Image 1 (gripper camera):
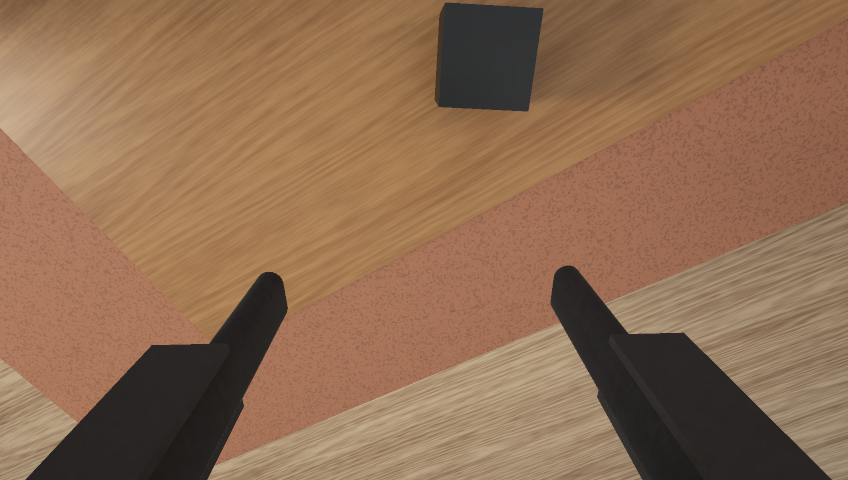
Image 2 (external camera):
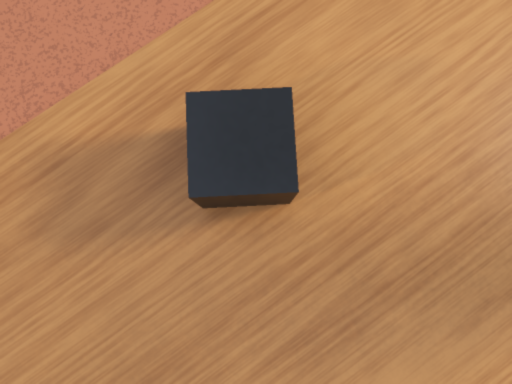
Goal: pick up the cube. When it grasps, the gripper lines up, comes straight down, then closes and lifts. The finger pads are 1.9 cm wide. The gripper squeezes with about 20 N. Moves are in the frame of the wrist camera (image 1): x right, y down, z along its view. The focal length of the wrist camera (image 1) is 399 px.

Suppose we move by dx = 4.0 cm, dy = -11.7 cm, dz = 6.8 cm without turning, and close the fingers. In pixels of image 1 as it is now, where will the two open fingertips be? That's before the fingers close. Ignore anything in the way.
(406, 53) and (585, 51)

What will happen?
It's held firmly, and lifts cleanly.
